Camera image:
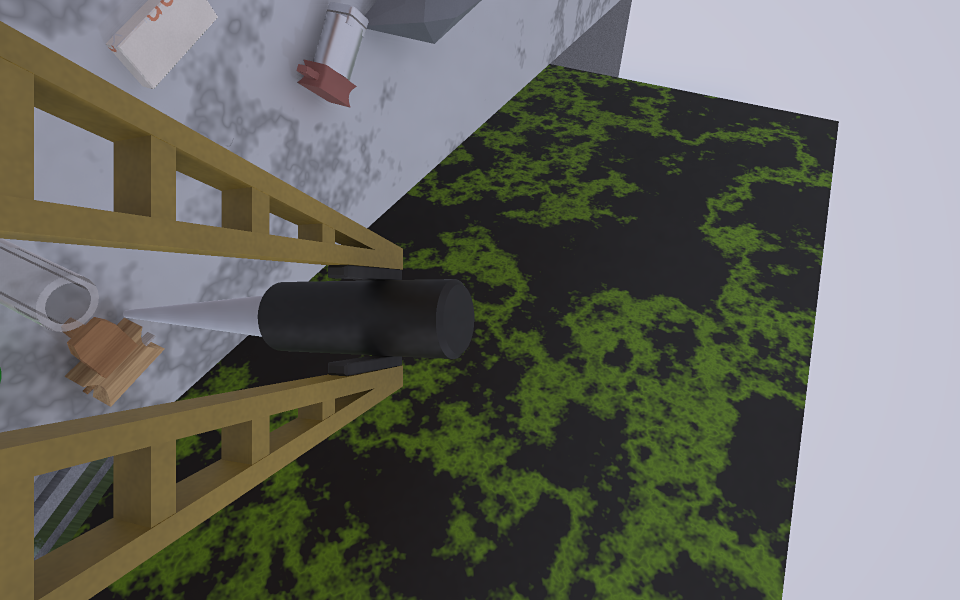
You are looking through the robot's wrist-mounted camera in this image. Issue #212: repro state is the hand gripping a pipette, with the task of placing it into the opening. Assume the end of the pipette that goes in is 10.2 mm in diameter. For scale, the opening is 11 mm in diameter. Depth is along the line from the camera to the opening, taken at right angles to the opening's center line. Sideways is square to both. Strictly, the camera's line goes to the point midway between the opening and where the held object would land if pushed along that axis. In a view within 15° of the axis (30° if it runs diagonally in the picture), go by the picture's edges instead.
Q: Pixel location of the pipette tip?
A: (126, 313)

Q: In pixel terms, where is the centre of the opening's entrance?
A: (68, 303)

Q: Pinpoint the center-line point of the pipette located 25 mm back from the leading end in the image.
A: (193, 314)

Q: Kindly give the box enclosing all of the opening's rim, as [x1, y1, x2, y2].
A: [45, 283, 90, 324]

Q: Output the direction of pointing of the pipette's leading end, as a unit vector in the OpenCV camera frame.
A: [-0.91, 0.00, 0.41]

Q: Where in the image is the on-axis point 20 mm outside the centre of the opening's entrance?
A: (122, 330)

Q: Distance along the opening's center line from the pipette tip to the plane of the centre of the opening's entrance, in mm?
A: 9.7 mm

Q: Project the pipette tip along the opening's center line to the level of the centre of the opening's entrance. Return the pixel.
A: (102, 302)

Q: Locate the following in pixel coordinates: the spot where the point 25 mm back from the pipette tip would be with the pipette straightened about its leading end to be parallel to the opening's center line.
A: (195, 347)

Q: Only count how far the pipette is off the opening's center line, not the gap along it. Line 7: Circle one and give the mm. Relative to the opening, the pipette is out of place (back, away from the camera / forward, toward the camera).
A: Back, away from the camera, 7.6 mm

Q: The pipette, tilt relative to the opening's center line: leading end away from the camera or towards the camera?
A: away

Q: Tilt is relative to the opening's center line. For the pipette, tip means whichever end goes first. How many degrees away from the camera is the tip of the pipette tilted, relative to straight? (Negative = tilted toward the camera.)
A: 11.9°

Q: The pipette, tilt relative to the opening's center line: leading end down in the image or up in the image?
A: down

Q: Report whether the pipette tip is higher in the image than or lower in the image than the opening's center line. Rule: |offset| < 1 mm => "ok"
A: higher

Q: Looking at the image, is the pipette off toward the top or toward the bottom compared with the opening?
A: It's off toward the top of the image.

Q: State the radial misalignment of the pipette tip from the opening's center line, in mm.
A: 8.5
